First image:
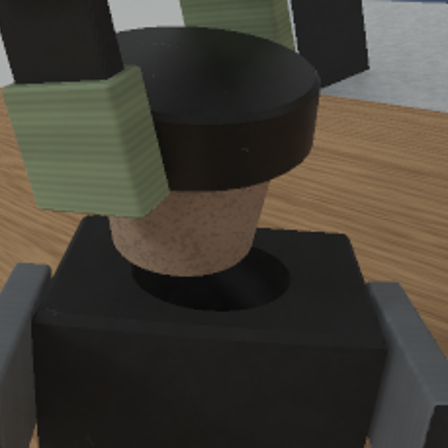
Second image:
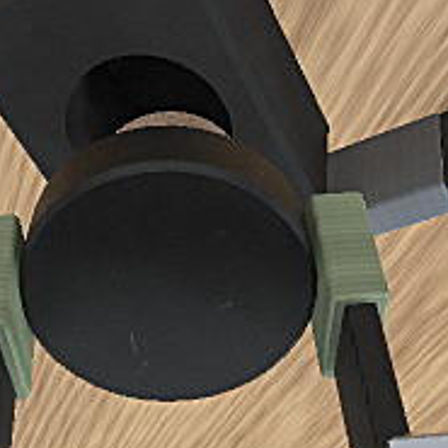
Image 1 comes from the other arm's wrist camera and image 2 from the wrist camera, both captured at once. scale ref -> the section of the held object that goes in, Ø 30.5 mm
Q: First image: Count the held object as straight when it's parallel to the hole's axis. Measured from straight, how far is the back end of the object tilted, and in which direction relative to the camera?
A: 10°, toward the camera
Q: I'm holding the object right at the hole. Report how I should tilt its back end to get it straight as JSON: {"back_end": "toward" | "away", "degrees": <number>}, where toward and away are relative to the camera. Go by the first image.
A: {"back_end": "away", "degrees": 10}
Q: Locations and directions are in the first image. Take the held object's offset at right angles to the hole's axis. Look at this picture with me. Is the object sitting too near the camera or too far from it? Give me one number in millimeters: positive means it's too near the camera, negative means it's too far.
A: +3 mm
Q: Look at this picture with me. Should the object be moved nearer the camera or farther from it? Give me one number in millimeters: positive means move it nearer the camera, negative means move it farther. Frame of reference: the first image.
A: -3 mm
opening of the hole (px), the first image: (211, 271)
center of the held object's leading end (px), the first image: (182, 233)
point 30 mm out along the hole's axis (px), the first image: (222, 121)
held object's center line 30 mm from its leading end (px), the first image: (189, 82)
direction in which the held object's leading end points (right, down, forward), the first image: [-0.04, 0.85, 0.52]
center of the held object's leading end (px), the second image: (171, 178)
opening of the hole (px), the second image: (147, 132)
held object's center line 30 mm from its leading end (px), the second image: (168, 281)
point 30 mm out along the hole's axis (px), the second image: (110, 232)
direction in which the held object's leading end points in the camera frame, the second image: [-0.02, -0.51, 0.86]
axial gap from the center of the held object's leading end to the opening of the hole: 9 mm
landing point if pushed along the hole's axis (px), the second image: (179, 151)
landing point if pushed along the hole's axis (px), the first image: (179, 277)
